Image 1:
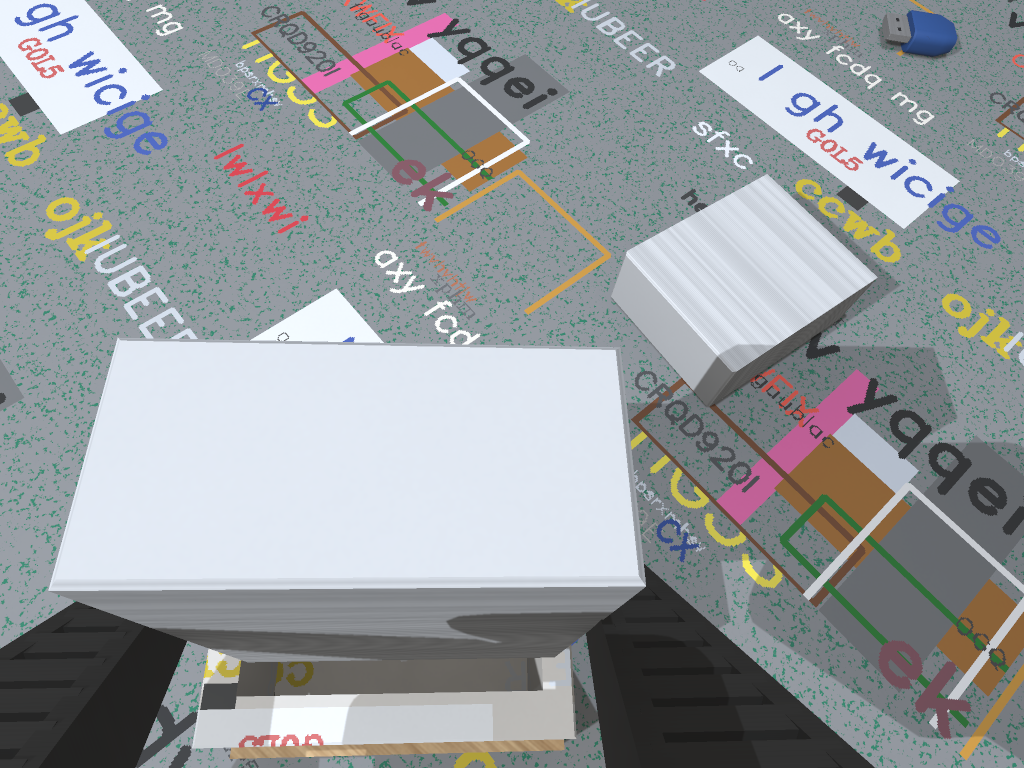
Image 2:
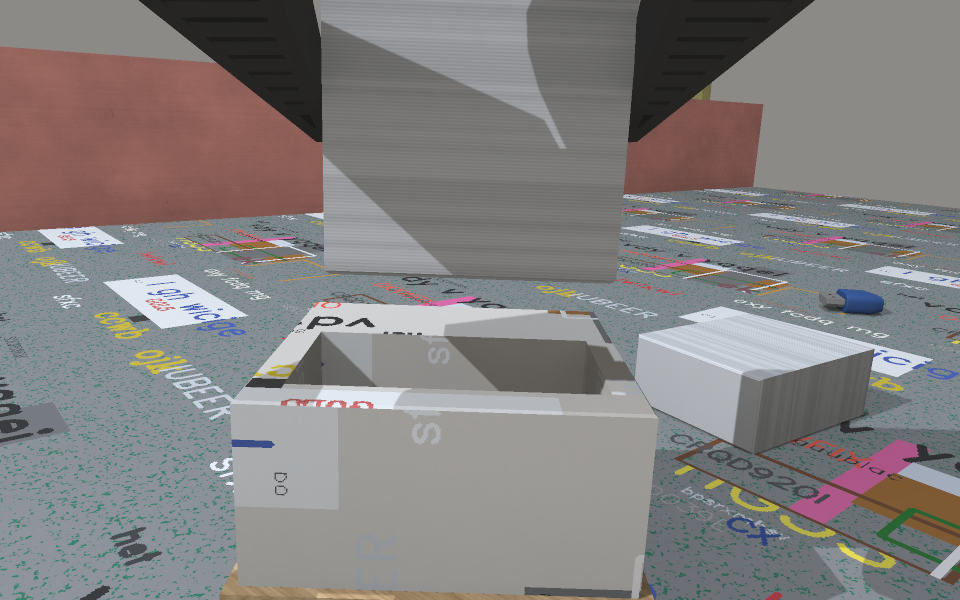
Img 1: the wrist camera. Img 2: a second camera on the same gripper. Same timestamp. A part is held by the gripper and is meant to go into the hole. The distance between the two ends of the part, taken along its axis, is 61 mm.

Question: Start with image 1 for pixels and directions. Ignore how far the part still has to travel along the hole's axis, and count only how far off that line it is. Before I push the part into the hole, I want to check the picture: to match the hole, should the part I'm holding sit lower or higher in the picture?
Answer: lower

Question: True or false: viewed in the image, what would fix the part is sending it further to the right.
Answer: False

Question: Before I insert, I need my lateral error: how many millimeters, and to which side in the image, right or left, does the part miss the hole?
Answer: 3.0 mm, right

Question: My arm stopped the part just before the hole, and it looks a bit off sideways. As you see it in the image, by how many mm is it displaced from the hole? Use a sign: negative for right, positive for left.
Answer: -3.0 mm
